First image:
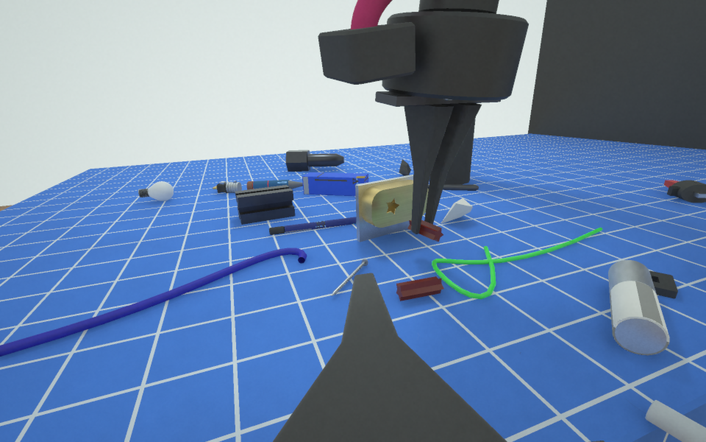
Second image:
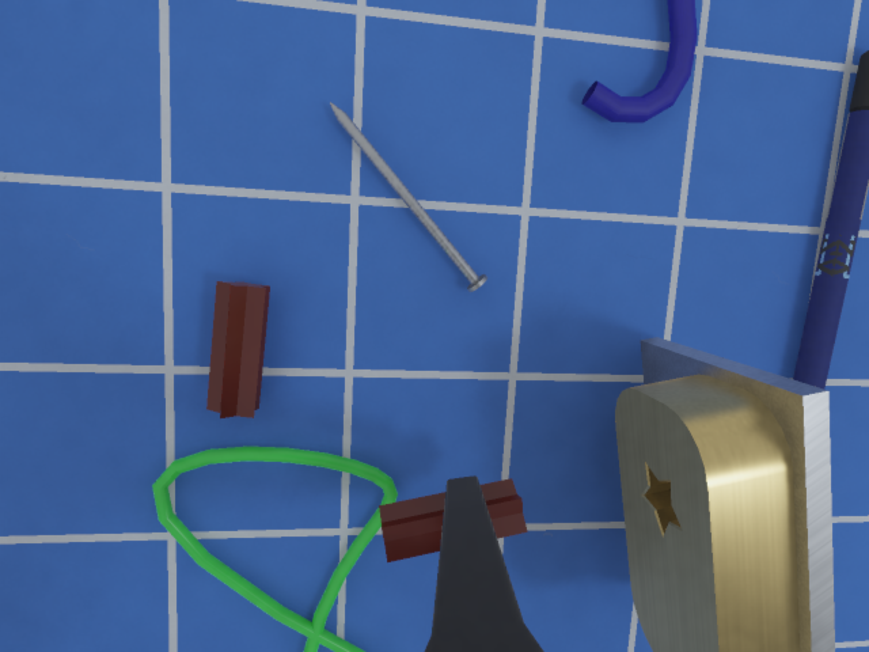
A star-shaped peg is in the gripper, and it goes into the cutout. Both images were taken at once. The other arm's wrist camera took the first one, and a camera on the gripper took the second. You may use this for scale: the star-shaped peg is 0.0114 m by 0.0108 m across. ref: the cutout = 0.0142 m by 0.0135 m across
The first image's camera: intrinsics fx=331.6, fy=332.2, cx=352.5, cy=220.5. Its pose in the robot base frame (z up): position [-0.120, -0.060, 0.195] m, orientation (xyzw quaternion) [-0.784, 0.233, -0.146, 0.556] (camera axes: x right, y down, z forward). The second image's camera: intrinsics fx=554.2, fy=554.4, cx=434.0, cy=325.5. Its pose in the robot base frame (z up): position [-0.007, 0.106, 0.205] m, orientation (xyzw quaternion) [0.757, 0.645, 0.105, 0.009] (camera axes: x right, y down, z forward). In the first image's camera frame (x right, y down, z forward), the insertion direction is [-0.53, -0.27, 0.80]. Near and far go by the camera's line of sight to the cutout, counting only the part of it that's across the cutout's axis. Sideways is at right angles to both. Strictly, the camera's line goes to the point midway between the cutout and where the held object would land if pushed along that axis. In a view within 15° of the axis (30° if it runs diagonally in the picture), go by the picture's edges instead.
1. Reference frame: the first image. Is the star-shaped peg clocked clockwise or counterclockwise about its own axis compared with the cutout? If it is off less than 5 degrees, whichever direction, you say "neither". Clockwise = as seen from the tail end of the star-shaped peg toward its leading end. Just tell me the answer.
clockwise
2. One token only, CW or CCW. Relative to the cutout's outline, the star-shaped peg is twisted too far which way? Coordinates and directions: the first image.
CW
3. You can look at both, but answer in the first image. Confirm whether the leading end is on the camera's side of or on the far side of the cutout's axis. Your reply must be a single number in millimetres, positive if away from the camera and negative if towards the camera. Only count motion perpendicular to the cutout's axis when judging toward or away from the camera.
+3
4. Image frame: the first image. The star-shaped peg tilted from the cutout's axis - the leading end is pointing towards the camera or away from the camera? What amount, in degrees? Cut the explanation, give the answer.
0 degrees
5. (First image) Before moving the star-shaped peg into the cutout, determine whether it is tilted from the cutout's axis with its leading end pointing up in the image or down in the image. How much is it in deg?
0 degrees
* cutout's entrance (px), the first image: (392, 206)
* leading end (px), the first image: (412, 224)
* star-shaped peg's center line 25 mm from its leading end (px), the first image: (434, 233)
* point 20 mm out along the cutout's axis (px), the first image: (407, 212)
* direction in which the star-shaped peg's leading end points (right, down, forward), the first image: [-0.53, -0.28, 0.80]
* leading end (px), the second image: (518, 507)
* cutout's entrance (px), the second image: (659, 500)
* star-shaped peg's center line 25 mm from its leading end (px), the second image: (401, 531)
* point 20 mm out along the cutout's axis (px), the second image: (566, 521)
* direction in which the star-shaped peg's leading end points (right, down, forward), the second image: [0.98, -0.17, 0.12]
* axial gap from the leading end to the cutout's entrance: 27 mm
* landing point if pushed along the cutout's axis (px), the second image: (639, 480)
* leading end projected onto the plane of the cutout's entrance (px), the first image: (391, 215)
